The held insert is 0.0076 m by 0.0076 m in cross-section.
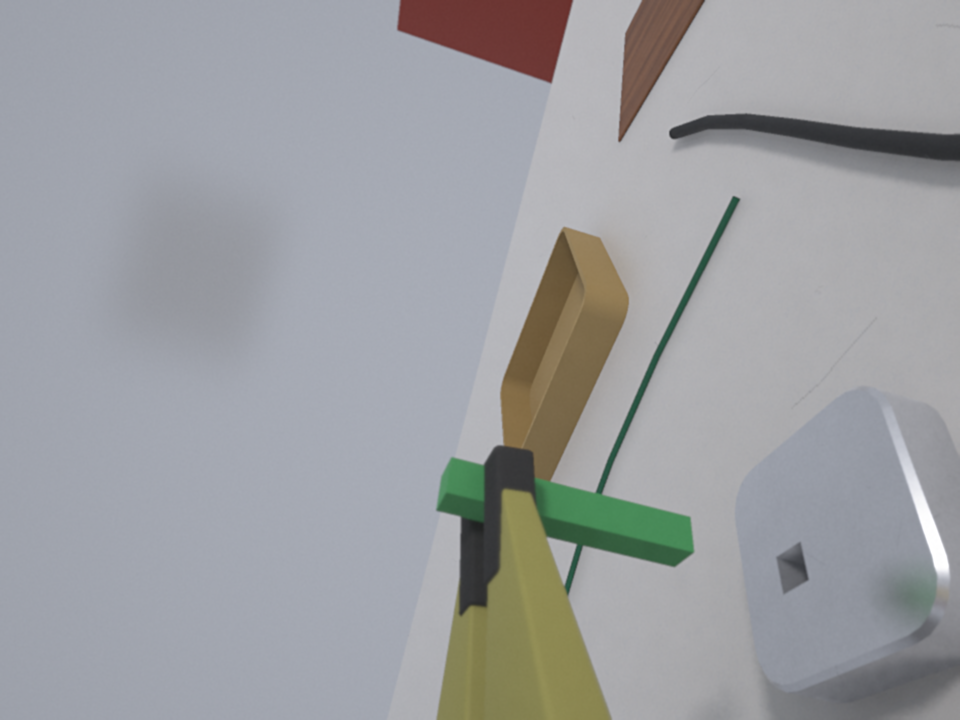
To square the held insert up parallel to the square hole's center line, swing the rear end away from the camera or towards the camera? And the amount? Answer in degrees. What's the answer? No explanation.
0°

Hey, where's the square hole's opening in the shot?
(791, 568)

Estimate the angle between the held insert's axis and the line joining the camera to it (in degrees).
62°

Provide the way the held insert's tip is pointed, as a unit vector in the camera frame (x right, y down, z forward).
[0.95, 0.26, 0.16]

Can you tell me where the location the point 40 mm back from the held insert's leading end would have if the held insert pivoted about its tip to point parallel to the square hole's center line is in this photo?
(492, 496)

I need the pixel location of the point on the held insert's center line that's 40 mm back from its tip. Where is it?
(493, 495)

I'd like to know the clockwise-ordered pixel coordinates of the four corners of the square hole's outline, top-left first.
(776, 557), (800, 541), (809, 580), (783, 594)

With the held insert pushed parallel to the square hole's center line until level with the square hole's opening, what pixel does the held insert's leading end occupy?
(792, 568)

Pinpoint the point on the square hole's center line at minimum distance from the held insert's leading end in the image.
(682, 541)

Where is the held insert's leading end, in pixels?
(682, 542)

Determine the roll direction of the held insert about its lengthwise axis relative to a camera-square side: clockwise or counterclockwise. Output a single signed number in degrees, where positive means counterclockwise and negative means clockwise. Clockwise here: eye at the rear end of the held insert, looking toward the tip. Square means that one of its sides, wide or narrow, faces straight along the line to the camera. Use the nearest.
+31

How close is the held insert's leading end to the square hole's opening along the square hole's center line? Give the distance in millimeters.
24.8 mm
